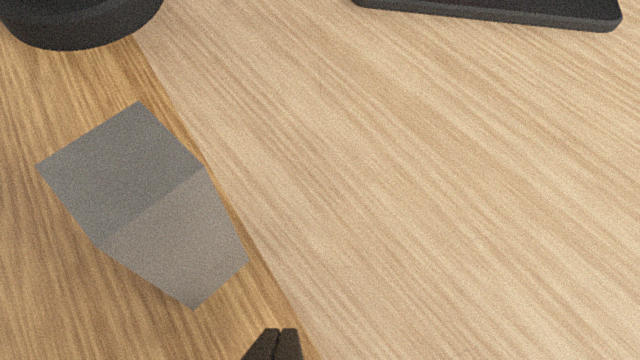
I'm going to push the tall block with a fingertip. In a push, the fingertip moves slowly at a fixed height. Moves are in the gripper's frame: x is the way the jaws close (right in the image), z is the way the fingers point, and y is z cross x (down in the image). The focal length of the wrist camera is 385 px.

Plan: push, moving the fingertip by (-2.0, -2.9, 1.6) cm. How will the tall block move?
It slides, and turns counterclockwise by about 25° (seen from above).
